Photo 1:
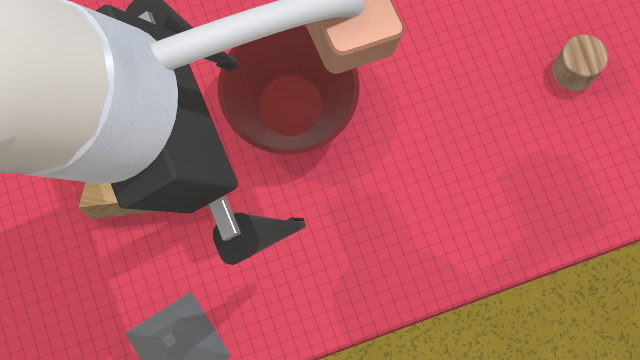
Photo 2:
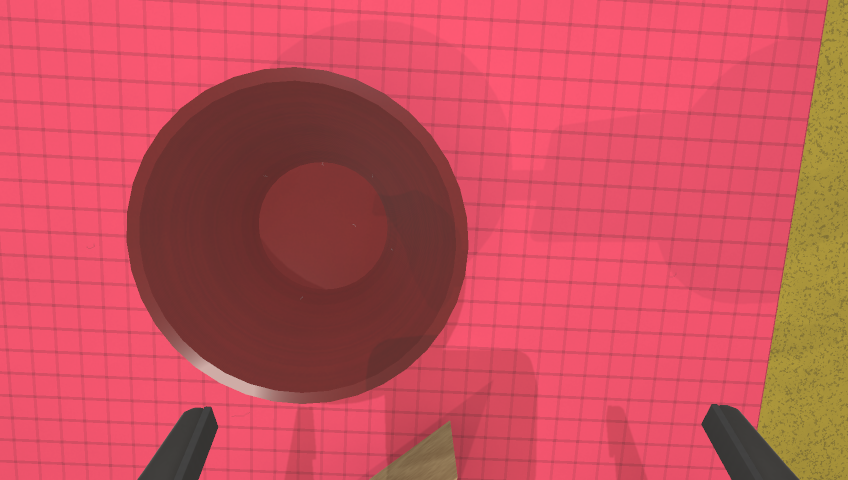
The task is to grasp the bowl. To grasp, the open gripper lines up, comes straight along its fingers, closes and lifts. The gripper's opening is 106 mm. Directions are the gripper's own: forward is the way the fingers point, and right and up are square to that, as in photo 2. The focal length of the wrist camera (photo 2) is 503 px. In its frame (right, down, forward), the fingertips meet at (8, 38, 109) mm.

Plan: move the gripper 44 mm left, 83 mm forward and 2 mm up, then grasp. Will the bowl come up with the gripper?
Yes

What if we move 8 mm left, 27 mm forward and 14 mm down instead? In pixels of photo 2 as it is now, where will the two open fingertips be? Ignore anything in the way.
(231, 364) and (615, 363)

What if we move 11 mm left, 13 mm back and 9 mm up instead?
(121, 446) and (697, 443)

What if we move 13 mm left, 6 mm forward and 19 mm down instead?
(186, 444) and (615, 441)

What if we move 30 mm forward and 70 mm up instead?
(186, 41) and (746, 44)

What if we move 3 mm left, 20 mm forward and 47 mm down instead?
(261, 457) and (613, 455)

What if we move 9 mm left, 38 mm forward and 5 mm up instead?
(223, 285) and (612, 284)

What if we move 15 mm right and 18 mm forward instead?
(301, 354) and (730, 353)

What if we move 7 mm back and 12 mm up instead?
(188, 406) and (743, 404)
